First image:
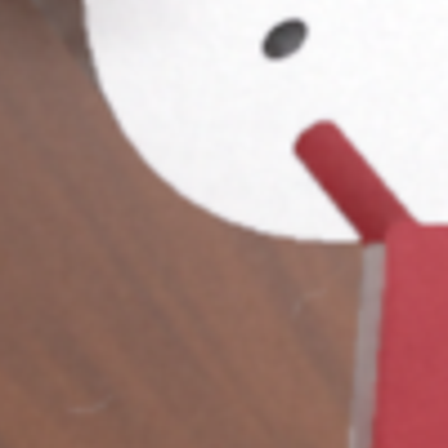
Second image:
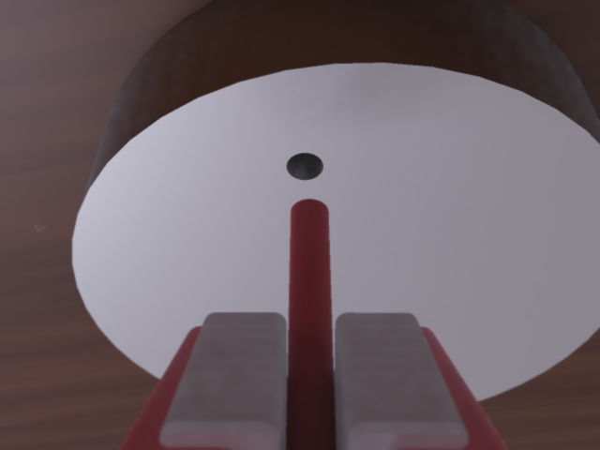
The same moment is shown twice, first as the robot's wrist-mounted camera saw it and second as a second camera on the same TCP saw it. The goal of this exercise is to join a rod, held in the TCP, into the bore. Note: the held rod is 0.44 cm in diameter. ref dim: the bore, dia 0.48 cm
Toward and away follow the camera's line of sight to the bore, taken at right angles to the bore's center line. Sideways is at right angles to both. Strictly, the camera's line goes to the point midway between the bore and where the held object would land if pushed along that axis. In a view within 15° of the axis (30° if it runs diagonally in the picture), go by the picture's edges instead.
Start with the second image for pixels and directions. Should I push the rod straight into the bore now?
Not yet. Move the rod 0.05 cm to the left and 0.37 cm away from the viewer. Then push it straight in.
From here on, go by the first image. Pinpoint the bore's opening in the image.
(285, 39)
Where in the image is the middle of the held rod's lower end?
(315, 139)
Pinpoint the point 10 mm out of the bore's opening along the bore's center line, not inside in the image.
(346, 112)
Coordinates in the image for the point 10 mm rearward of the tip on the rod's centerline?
(382, 222)
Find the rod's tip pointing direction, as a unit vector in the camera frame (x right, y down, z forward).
[-0.56, -0.58, 0.60]
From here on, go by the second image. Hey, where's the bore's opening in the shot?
(304, 166)
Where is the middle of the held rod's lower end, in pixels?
(309, 212)
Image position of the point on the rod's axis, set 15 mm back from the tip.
(310, 321)
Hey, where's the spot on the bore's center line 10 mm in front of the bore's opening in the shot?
(304, 223)
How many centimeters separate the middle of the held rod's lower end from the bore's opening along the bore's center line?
1.17 cm
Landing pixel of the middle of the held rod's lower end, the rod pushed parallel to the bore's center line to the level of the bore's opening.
(309, 144)
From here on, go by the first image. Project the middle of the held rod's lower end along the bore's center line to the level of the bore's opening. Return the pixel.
(244, 52)
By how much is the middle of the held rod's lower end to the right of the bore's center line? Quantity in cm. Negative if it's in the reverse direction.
-0.32
